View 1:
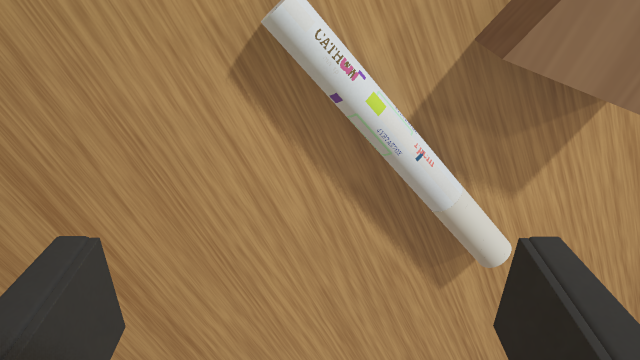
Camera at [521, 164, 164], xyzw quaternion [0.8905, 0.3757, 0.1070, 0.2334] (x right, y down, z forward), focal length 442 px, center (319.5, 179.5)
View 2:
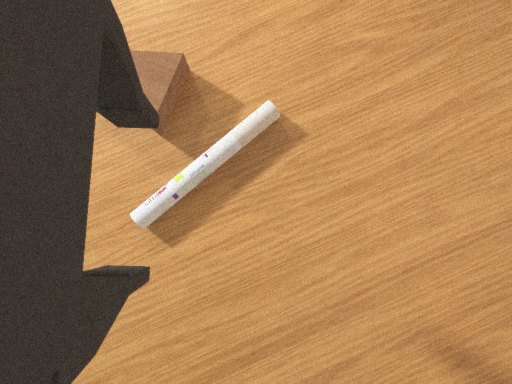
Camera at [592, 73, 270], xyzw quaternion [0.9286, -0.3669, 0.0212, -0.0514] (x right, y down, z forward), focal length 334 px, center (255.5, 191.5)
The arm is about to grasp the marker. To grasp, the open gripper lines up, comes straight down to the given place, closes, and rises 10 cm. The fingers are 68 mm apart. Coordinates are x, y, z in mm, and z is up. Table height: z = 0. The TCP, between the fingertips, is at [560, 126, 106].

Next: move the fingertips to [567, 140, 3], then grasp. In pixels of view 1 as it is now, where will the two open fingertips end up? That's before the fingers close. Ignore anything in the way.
[260, 81] and [442, 83]

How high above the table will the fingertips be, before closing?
3 mm

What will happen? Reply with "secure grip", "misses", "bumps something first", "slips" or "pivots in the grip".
secure grip

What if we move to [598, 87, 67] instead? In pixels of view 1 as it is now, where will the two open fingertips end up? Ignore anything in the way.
[199, 329] and [416, 329]

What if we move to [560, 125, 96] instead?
[131, 251] and [482, 252]

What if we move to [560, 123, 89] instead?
[136, 236] and [459, 237]

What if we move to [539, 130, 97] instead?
[43, 172] and [439, 173]

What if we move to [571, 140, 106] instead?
[216, 276] and [607, 276]

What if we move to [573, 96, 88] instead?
[120, 328] and [401, 327]
